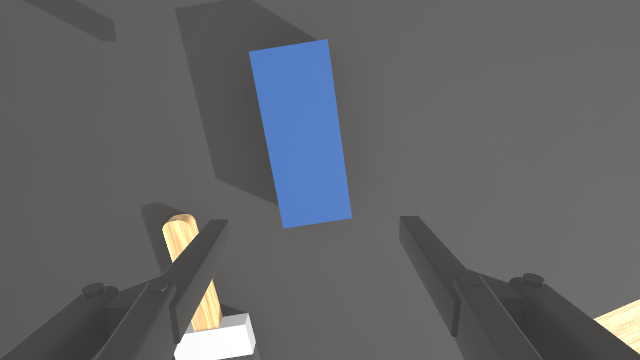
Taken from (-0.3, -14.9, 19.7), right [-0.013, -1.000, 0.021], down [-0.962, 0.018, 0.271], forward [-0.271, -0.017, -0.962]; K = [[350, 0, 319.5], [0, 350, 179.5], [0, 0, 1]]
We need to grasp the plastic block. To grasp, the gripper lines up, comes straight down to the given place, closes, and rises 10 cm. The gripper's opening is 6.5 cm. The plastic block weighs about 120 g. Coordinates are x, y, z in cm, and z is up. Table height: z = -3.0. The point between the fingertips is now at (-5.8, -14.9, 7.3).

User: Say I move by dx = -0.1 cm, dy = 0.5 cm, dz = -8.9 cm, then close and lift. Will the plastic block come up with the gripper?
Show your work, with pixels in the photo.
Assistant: Open fingertips: (253, 174) and (356, 172)
Their height above the table: 1.3 cm
Way in: clear.
The fingers overlap it by 1.8 cm from their tips.
Width at the pads: 4.2 cm
Once gripped, the pads press on it about 5° from head-on.
Weight: about 120 g
Center of mass: (304, 136), 2.4 cm horizontally from the middle of where it's gripped
The pads can hold that.
Answer: Yes

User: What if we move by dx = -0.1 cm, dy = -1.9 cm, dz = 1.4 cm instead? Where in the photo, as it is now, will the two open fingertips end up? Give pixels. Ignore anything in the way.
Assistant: (274, 251) and (461, 247)

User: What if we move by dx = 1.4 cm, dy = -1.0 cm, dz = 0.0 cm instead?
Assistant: (253, 196) and (427, 193)
